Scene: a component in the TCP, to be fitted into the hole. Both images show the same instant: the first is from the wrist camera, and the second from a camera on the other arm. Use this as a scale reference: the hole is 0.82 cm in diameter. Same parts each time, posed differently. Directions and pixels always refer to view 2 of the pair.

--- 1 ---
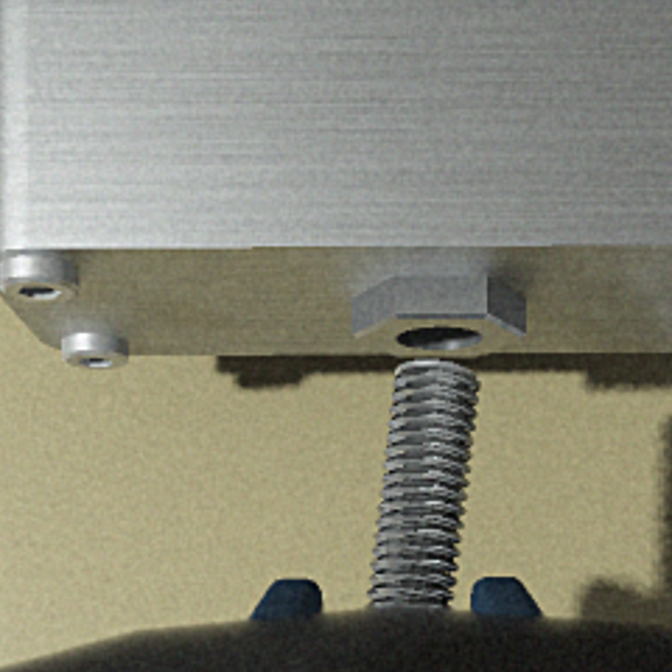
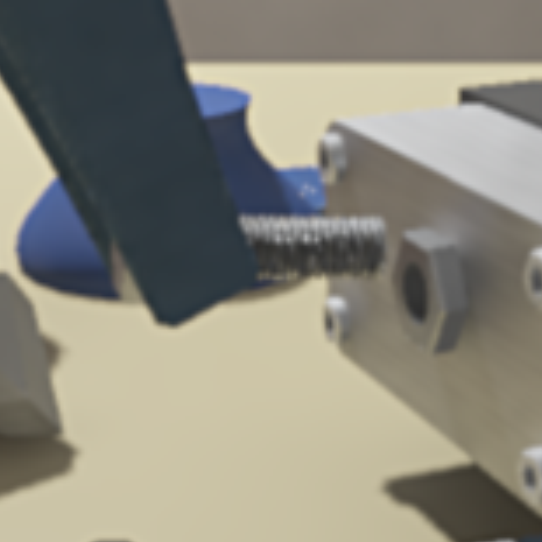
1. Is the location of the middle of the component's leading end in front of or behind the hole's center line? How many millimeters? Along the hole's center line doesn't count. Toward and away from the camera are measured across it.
in front, 2 mm
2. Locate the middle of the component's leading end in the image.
(378, 248)
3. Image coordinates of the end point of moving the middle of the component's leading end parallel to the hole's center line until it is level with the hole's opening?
(414, 243)

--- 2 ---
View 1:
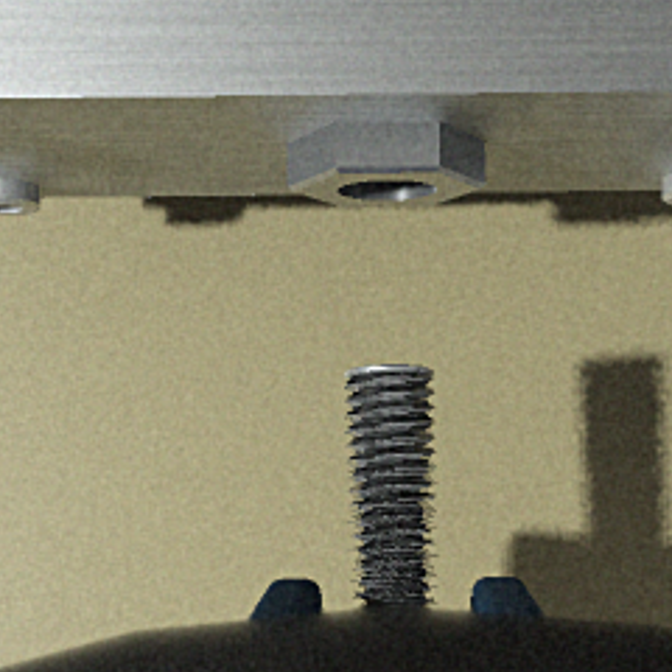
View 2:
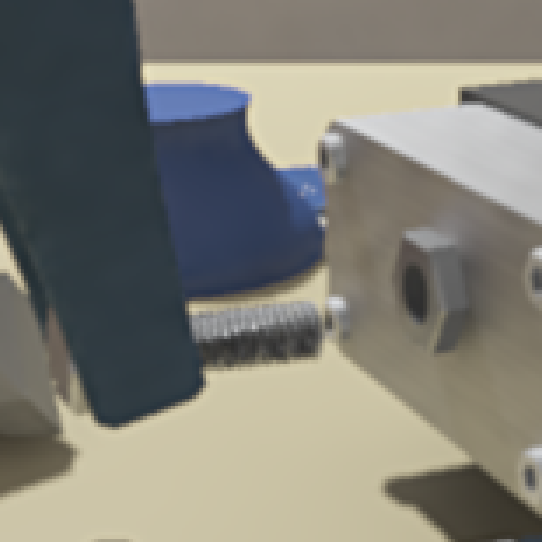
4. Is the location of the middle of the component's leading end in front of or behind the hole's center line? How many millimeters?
behind, 1 mm
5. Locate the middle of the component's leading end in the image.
(313, 330)
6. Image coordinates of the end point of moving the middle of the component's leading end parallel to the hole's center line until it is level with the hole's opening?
(414, 314)

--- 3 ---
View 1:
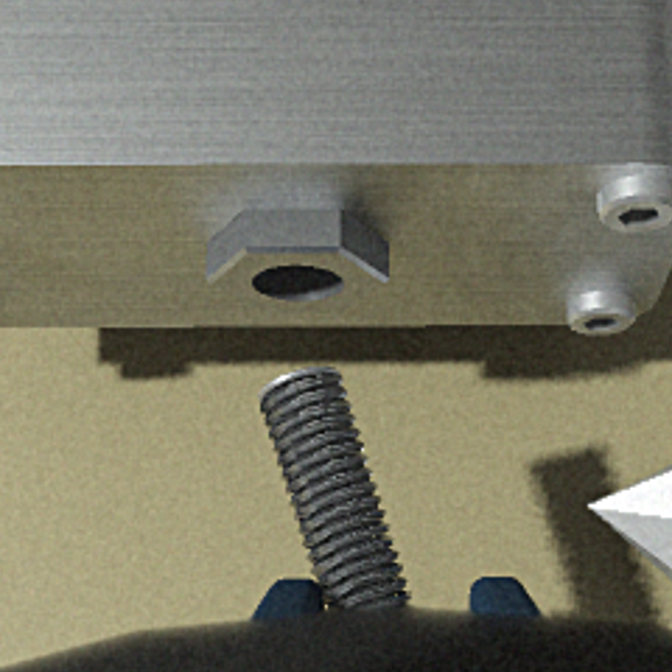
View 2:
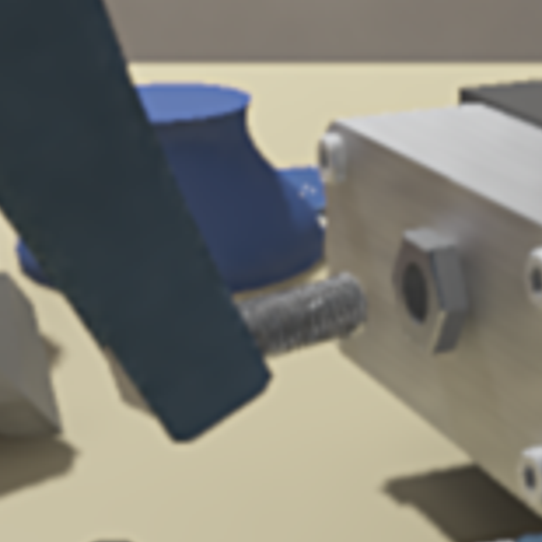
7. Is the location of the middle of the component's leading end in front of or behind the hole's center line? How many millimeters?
0 mm
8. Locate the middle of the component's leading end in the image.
(349, 303)
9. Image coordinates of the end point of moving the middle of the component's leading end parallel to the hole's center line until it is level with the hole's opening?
(415, 293)

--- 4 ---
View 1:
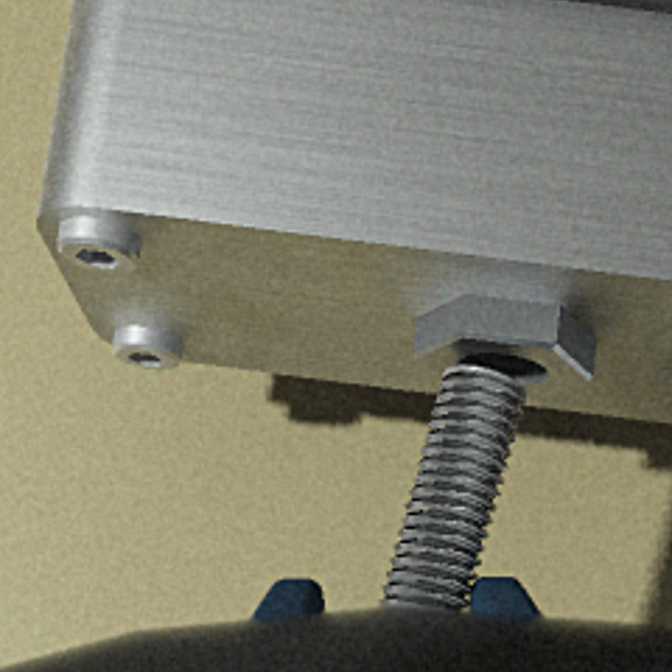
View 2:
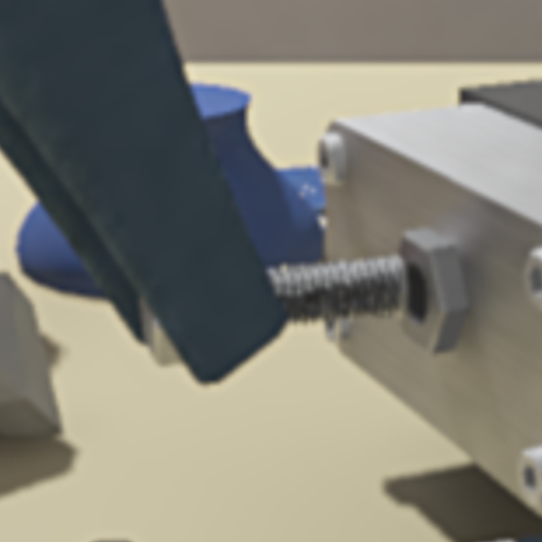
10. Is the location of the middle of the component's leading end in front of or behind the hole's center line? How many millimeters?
behind, 1 mm
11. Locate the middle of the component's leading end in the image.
(399, 285)
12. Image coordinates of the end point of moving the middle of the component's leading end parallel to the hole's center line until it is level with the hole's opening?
(411, 284)

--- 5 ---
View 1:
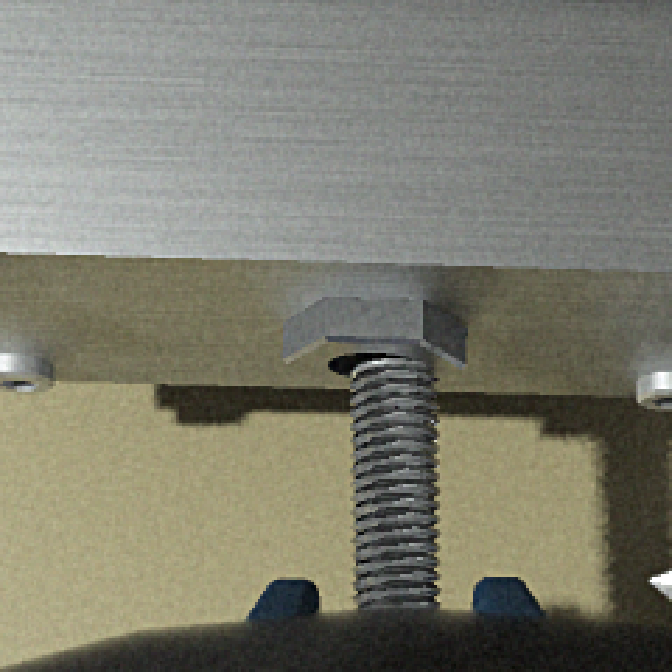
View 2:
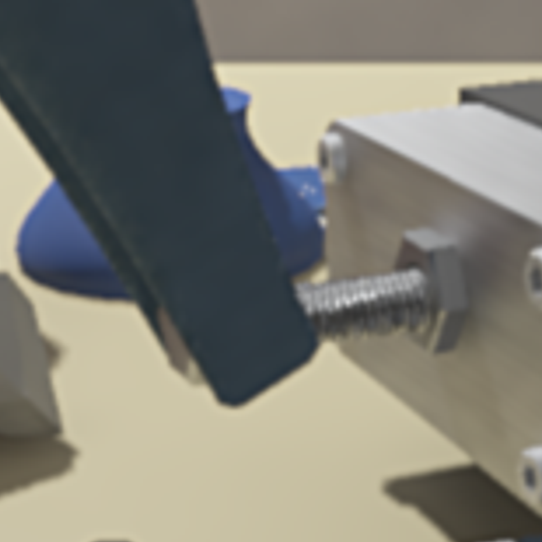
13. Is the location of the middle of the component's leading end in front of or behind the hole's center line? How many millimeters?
in front, 2 mm
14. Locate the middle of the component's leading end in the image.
(418, 300)
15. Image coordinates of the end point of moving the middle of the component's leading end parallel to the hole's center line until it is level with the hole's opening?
(421, 300)

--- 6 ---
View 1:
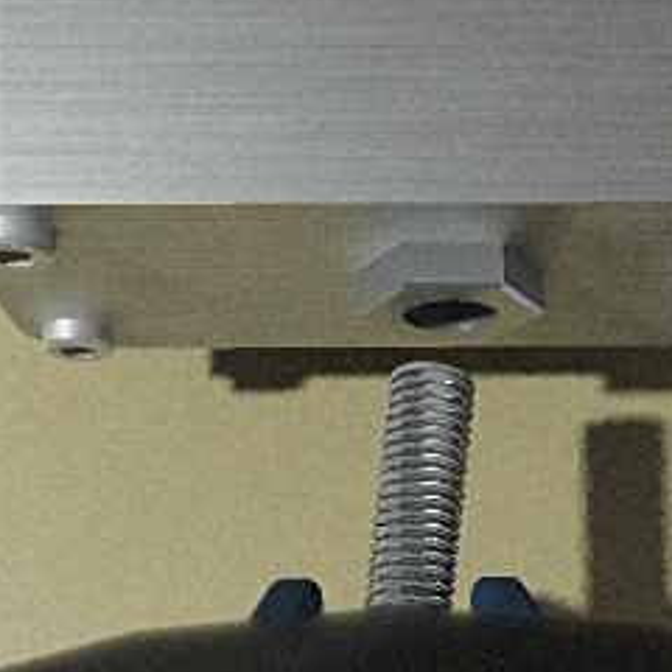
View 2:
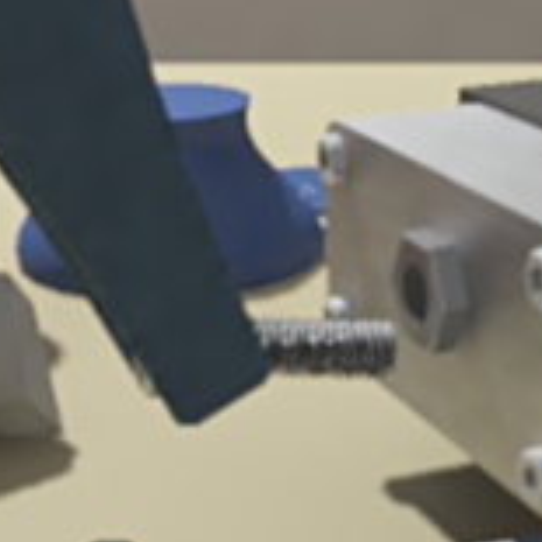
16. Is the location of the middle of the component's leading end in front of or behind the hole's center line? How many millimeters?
behind, 4 mm
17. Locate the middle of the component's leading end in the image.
(388, 351)
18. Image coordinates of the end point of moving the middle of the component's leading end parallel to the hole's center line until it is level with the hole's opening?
(411, 347)
